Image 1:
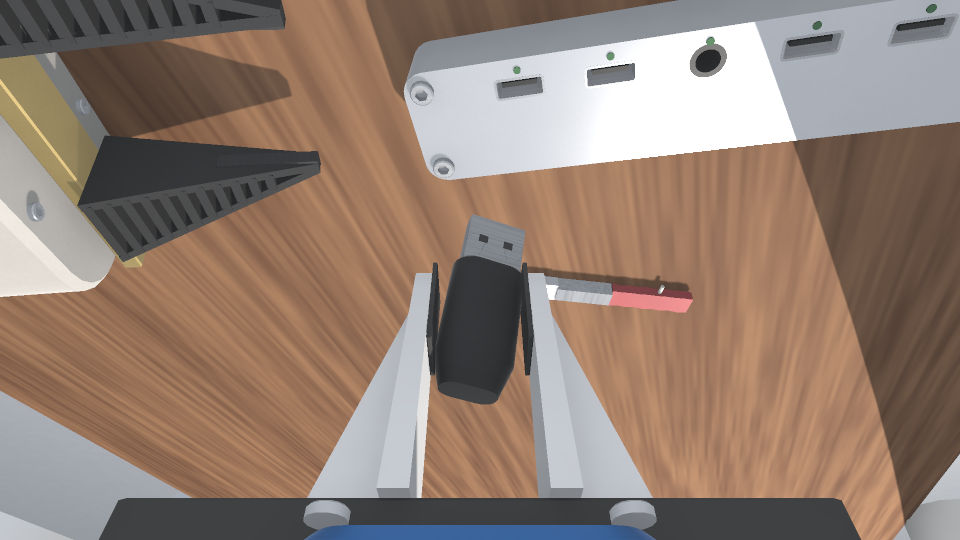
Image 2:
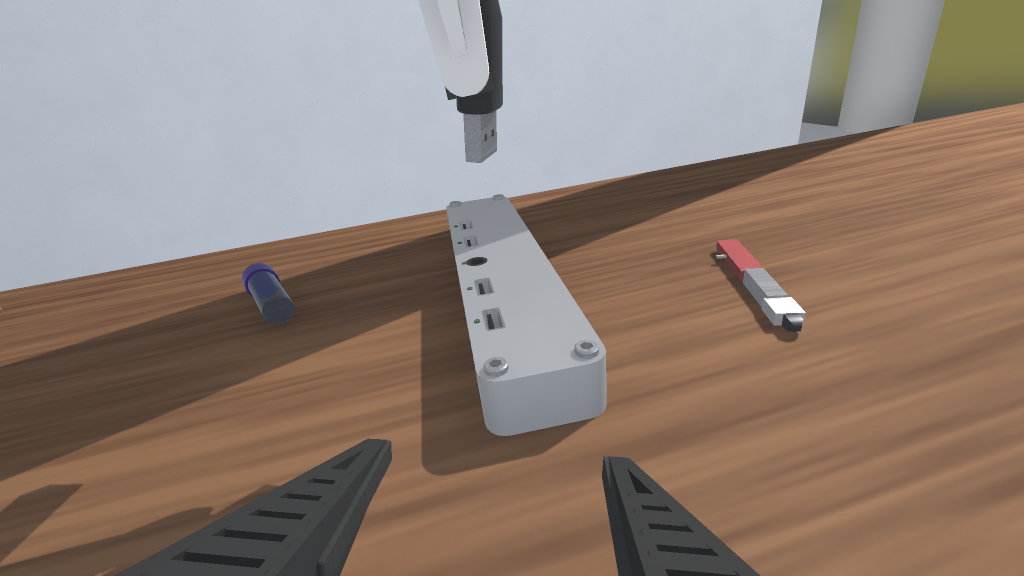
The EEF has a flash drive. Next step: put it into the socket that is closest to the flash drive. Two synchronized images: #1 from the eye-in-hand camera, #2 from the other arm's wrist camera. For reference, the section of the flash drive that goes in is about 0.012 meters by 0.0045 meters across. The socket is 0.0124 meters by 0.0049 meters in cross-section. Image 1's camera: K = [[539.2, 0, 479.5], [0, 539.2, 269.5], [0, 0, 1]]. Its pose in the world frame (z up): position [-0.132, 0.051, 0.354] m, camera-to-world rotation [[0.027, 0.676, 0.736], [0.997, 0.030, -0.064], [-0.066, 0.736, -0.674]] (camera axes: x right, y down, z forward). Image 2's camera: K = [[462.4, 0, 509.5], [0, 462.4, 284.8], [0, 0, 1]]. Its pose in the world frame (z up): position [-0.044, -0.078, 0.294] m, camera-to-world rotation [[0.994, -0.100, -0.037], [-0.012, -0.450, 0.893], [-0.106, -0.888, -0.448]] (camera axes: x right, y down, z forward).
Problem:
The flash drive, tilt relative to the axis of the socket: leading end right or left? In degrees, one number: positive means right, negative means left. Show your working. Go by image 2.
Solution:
Leading end at (481, 156)
10 mm back along its center line: (480, 117)
If it were straight, that would be at (476, 116)
The difference has a component of 3.9 px right
At about 3.92 px/mm, that's 3.9 / 3.92 = 1.0 mm
Its back end leans asin(1.0 / 10) = 6° that way, so its leading end points left
=> -6
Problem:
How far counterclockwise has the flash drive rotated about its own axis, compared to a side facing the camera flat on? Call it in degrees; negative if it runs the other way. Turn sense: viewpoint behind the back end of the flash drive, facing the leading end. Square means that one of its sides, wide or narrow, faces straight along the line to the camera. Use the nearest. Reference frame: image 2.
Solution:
-22
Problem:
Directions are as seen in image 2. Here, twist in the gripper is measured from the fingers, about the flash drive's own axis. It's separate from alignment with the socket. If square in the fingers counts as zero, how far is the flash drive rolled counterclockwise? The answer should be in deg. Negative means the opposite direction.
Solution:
-17
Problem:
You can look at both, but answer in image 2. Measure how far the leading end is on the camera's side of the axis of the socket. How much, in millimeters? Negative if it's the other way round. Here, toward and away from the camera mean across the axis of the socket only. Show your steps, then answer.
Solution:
Image 2: leading end at (481, 156), socket at (493, 318)
Image 1: leading end at (496, 227), socket at (519, 87)
Let g be the gap along the axis, d the offset away from image 2's camera, and s the offset to the right in image 2
s ≈ 3.2 mm
In image 2 it looks 43.0 mm out along the axis: 0.86 g + 0.51 d - 0.01 s = 43.0
In image 1 it looks -4.1 mm across the axis (right is positive): 1.0 d + 0.08 s = -4.1
Solving: g = 52.6 mm, d = -4.4 mm
=> 4.4
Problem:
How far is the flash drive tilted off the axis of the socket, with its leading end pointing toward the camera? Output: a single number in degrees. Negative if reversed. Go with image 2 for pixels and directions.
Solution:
-5
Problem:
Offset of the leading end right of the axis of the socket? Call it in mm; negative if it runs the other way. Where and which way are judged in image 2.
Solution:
3.2
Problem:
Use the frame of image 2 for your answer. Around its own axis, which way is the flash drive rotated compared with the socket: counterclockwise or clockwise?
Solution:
Clockwise
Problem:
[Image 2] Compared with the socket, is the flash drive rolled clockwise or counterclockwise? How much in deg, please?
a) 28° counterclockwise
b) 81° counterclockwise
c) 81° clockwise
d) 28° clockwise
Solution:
d
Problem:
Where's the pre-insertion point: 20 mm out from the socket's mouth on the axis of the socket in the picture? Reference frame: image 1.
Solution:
(518, 128)
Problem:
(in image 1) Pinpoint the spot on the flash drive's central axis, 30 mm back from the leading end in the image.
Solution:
(474, 352)
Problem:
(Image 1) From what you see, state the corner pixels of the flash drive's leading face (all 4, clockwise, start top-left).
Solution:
(472, 213), (525, 229), (518, 242), (466, 225)
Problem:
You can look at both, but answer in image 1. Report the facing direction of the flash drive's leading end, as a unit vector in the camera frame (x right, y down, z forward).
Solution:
[0.14, -0.80, 0.58]
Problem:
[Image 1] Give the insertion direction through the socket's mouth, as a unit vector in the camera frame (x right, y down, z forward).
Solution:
[0.07, -0.74, 0.67]
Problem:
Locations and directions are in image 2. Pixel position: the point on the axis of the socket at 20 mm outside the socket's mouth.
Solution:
(485, 262)
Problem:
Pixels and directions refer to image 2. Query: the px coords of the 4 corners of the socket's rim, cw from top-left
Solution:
(483, 311), (497, 308), (503, 327), (488, 329)
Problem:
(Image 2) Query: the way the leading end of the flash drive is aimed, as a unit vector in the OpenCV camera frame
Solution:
[0.00, 0.85, 0.52]
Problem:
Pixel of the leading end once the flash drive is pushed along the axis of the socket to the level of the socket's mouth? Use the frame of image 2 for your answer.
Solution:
(503, 324)
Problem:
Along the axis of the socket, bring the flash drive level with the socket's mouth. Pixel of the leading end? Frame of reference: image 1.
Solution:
(504, 99)
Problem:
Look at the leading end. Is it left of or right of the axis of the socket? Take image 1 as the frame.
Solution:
Left
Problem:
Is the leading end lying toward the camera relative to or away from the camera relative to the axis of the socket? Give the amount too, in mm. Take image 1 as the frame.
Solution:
Away, 3.6 mm
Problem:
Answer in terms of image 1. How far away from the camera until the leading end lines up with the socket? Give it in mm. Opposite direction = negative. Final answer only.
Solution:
-3.6
